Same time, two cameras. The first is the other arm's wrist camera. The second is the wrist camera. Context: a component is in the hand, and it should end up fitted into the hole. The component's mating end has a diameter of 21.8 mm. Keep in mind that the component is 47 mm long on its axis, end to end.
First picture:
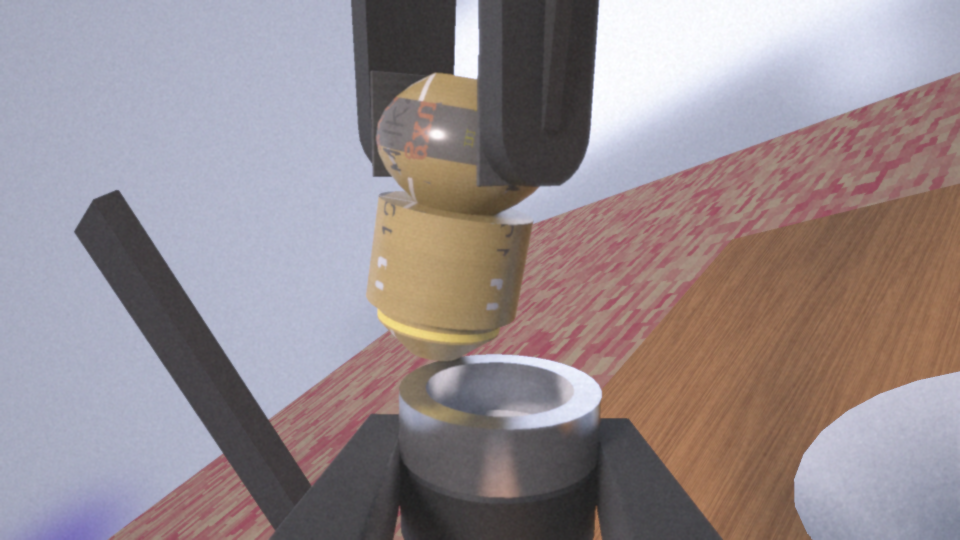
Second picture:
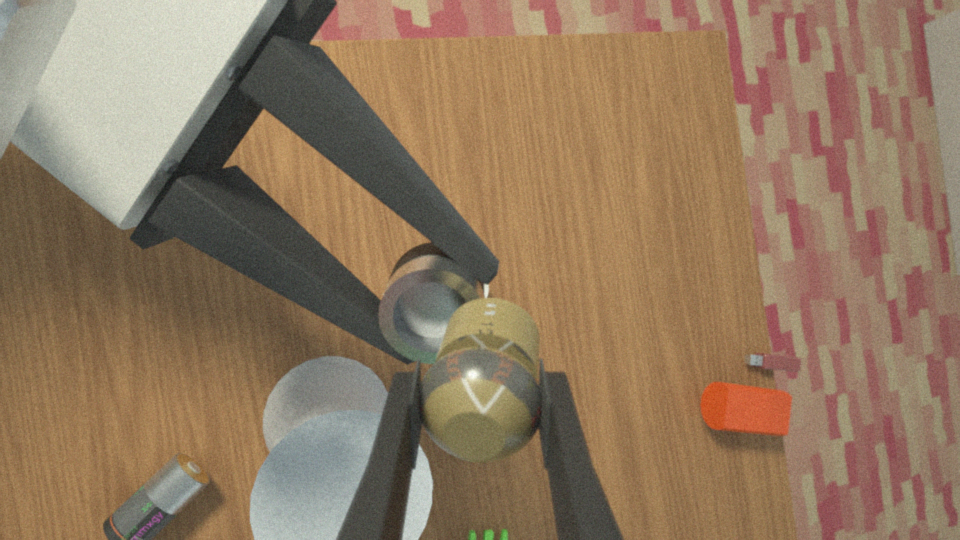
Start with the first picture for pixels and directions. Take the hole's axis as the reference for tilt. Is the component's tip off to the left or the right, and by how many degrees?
The left, 9°
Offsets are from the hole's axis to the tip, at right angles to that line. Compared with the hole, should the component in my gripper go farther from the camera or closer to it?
It should go closer to the camera.
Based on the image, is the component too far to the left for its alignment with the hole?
Yes
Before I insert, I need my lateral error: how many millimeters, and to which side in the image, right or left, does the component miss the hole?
11 mm, left
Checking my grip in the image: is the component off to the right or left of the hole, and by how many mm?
Left, 11 mm
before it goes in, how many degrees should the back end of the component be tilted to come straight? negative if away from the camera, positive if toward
-3°
